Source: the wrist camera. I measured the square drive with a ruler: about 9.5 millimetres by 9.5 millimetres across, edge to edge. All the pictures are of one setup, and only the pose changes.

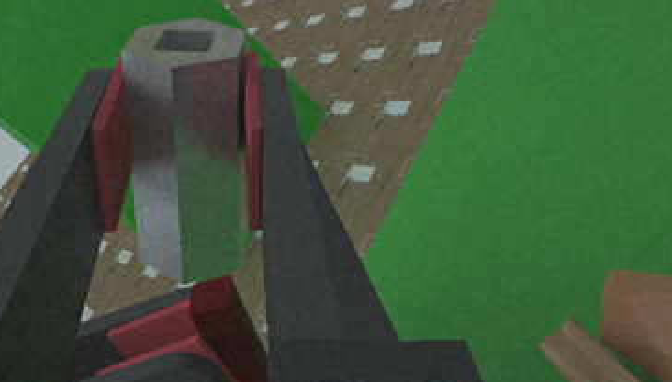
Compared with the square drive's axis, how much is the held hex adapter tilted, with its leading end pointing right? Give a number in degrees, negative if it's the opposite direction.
-18.0
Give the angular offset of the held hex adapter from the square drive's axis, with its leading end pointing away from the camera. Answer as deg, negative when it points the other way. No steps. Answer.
+7.4
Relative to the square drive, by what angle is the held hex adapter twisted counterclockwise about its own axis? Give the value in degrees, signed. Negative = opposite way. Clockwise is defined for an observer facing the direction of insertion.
-7.8
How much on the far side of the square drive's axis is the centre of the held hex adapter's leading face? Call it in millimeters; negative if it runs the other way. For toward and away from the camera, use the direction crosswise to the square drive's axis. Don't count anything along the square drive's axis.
-3
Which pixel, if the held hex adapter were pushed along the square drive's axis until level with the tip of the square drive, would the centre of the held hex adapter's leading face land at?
(219, 298)

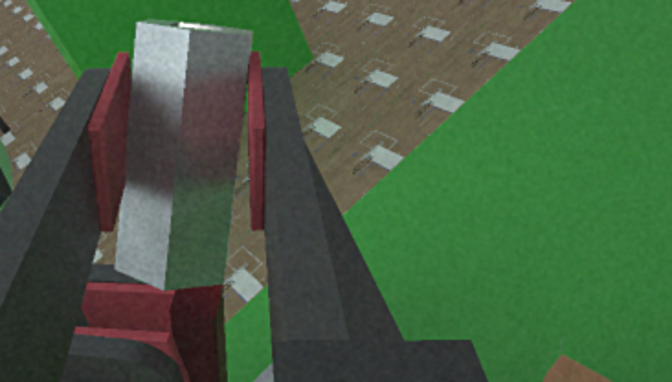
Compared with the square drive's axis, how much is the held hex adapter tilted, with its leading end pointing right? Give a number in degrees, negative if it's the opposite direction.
-10.6
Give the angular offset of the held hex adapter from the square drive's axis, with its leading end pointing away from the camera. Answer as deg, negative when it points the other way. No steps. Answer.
-22.4
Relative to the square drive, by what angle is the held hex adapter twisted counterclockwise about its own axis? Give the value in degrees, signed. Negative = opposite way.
+4.3
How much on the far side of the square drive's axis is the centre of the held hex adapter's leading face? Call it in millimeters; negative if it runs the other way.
-1
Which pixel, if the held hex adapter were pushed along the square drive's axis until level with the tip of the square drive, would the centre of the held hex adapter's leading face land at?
(177, 302)

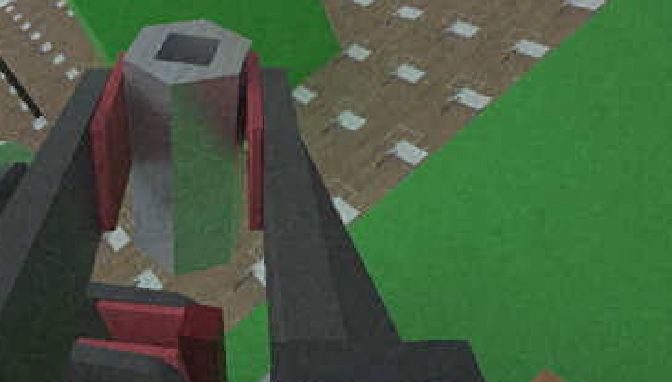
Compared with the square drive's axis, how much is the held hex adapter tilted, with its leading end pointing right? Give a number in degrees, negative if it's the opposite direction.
-3.8
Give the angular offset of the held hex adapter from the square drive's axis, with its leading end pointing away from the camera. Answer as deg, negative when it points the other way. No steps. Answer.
+1.0
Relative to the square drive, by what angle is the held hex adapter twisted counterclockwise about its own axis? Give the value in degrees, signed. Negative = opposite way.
-0.1
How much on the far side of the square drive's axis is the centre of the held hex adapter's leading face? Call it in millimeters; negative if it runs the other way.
-2
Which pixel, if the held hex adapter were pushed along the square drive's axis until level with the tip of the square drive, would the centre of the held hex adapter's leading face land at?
(198, 328)

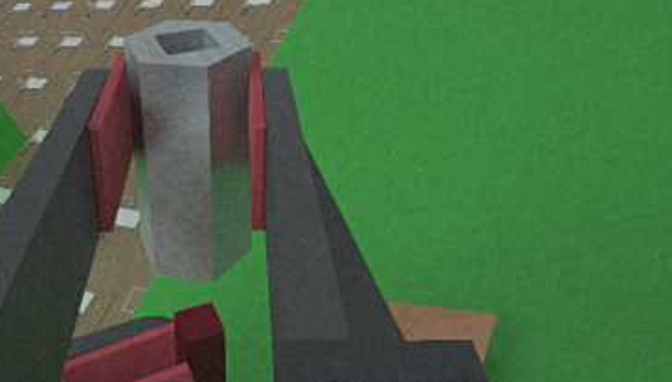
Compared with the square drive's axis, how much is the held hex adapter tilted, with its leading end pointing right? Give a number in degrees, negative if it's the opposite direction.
+0.2
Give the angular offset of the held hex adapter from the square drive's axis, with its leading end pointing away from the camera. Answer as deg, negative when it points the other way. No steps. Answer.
+0.1
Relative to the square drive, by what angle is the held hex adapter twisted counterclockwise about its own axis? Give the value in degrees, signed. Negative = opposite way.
0.0
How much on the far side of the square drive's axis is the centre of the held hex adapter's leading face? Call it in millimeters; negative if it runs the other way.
0
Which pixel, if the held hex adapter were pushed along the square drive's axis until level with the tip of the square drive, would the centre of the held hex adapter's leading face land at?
(198, 321)

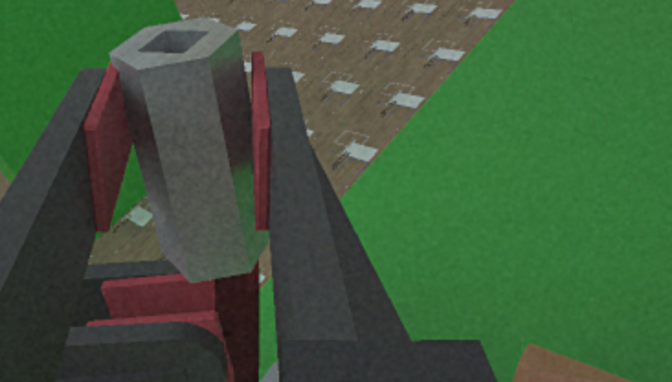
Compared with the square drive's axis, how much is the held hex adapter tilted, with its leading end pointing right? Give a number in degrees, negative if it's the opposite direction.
+8.9
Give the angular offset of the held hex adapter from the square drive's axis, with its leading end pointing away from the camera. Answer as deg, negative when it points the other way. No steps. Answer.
-0.6
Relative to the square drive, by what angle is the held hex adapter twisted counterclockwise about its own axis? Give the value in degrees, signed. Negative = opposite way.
-25.6
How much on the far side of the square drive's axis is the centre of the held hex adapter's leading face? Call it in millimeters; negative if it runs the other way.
+1
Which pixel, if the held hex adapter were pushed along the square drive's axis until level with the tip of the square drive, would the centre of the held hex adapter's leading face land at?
(219, 270)

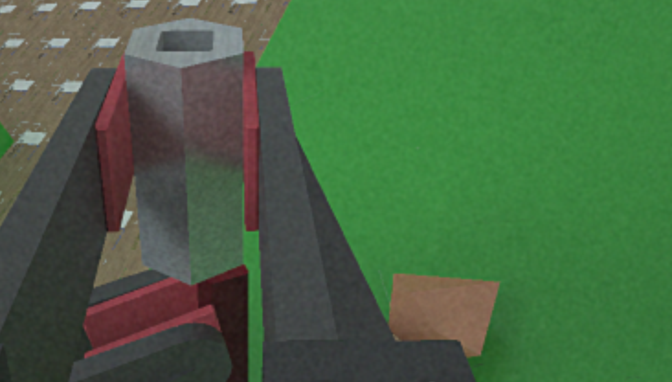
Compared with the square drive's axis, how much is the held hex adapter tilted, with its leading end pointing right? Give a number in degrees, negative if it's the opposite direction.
0.0
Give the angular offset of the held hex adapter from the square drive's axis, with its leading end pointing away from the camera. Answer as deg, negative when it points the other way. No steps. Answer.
0.0
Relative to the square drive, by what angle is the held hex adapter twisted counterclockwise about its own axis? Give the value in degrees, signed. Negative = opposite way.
-22.1
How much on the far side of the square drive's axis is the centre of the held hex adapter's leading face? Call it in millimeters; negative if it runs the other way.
-6
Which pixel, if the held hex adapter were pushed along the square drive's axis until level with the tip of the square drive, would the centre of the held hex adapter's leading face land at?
(196, 284)

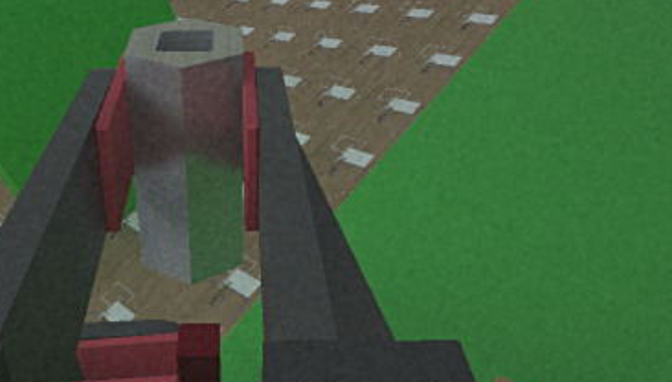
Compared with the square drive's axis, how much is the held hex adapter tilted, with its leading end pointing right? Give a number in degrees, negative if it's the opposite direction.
0.0
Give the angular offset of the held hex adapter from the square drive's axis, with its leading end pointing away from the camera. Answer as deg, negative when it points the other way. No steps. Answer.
0.0
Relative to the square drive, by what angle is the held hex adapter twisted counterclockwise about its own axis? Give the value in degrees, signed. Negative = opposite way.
0.0
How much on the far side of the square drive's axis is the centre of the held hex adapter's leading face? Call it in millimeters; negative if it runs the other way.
0
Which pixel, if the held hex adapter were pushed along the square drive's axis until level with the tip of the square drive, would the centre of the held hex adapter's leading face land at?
(198, 339)

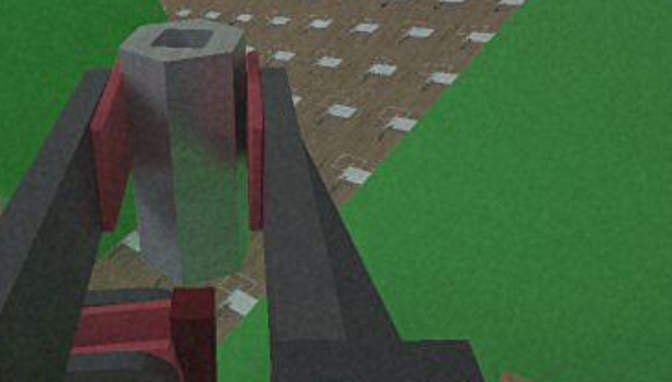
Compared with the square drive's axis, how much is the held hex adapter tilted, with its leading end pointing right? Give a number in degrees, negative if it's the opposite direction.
+1.5
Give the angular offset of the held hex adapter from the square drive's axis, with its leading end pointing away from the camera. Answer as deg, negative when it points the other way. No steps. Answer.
-0.7
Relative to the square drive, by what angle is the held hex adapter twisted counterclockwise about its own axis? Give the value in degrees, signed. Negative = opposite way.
-11.6
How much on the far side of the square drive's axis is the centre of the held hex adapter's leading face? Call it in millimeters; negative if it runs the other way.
0
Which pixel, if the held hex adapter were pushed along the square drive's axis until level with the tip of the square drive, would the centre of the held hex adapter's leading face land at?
(199, 303)
